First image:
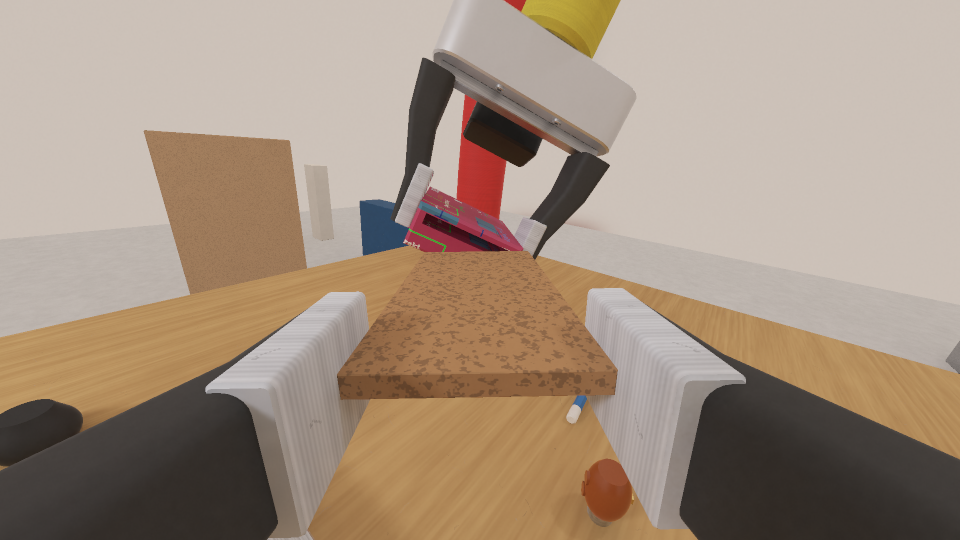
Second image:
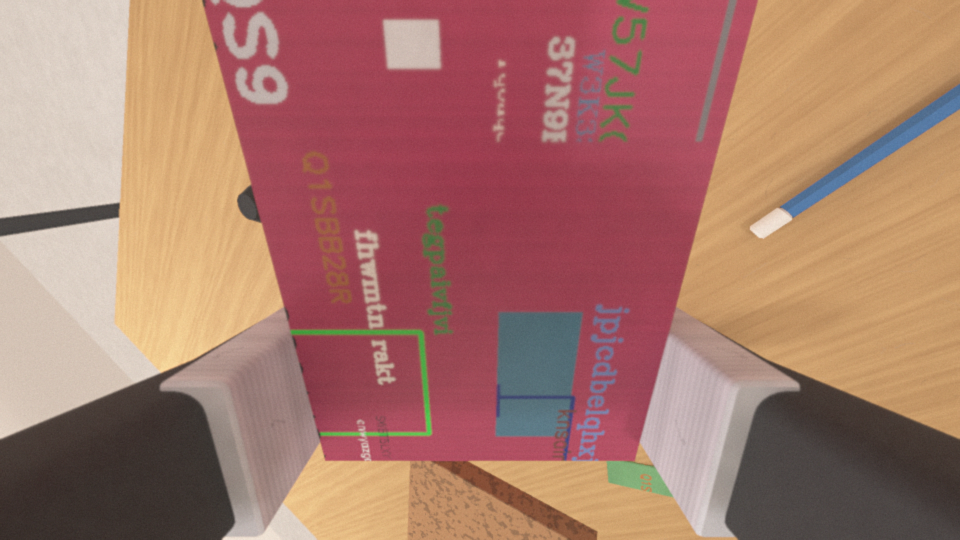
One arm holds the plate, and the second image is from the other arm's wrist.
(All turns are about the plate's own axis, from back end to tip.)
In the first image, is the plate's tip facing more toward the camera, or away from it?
Away
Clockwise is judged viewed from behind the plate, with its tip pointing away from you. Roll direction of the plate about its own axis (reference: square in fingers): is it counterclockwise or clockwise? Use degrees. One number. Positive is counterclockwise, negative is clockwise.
0
